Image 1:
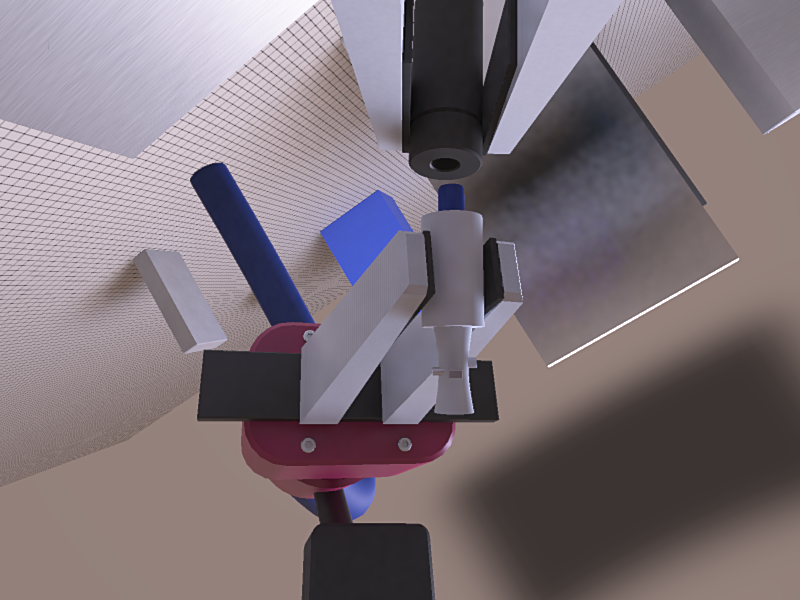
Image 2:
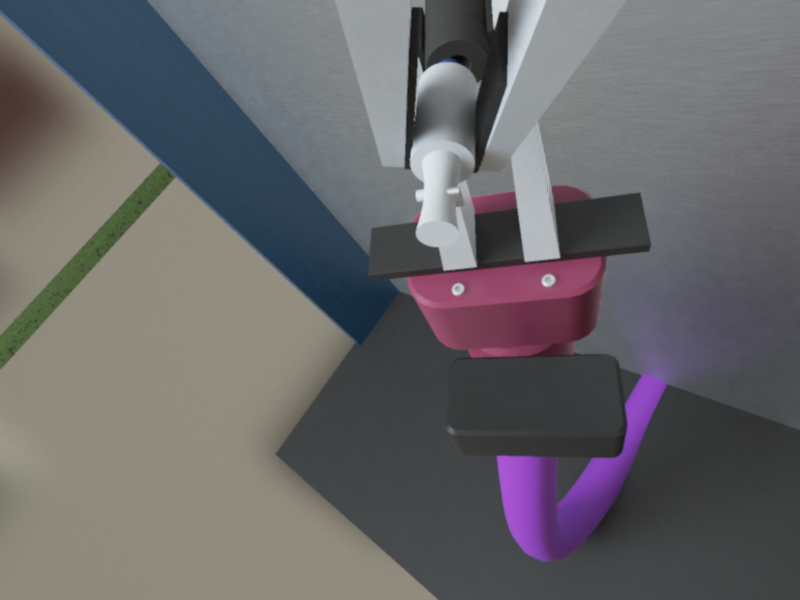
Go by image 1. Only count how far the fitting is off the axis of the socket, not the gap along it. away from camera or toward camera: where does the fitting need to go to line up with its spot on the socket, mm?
toward camera, 3.2 mm
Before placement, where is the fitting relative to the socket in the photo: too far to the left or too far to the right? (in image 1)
It's too far to the right.
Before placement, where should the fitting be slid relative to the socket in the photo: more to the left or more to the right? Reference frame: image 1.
It should be slid more to the left.
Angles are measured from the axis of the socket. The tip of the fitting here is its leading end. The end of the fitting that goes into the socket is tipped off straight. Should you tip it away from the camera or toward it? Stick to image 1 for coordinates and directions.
away
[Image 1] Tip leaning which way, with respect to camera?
Toward the camera.
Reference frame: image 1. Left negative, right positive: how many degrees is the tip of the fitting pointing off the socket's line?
-2°
